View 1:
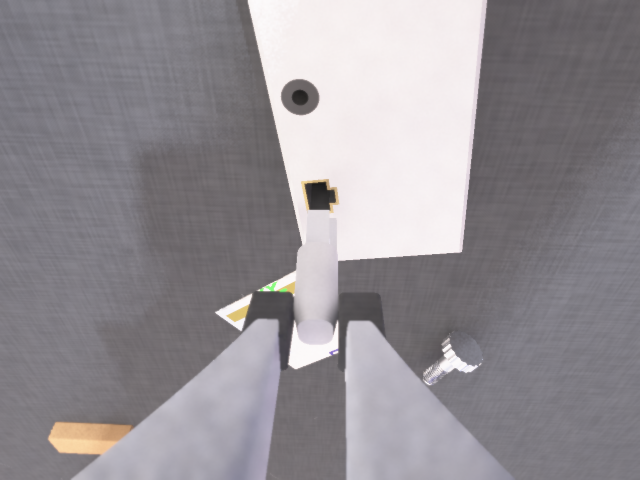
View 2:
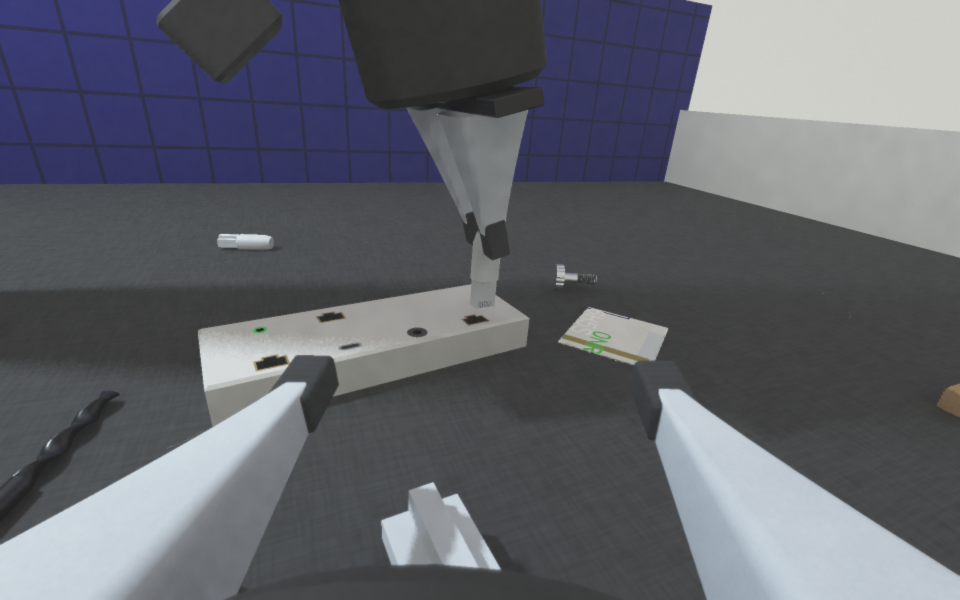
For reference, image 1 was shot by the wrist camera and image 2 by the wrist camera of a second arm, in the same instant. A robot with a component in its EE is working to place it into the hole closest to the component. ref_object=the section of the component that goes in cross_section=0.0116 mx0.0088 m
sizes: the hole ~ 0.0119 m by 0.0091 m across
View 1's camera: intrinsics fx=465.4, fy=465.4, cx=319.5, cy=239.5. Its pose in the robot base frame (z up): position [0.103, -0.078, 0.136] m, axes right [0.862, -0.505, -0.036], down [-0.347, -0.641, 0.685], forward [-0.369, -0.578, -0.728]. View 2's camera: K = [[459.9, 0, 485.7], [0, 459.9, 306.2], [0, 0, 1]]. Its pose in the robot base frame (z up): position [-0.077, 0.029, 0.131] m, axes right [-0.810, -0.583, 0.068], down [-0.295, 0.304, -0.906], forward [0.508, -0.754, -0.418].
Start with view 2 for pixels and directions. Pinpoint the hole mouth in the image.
(475, 320)

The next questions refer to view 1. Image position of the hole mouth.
(317, 197)

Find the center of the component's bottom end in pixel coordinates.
(318, 223)

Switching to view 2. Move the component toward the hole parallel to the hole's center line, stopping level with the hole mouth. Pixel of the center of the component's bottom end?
(481, 318)

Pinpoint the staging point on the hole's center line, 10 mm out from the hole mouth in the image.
(476, 303)

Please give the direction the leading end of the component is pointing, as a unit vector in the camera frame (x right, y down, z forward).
[-0.08, 0.91, 0.40]

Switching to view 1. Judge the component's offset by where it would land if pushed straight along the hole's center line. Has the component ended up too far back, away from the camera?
Yes

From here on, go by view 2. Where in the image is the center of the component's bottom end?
(482, 305)

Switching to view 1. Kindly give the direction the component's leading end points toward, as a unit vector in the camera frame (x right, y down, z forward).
[0.02, -0.70, 0.71]

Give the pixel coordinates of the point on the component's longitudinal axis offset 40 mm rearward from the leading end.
(315, 331)

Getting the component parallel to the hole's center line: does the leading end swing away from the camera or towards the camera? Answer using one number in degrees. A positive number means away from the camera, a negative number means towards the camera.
1

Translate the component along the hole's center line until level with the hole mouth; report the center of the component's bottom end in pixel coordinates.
(319, 206)

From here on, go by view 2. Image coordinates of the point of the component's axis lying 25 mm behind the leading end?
(485, 261)
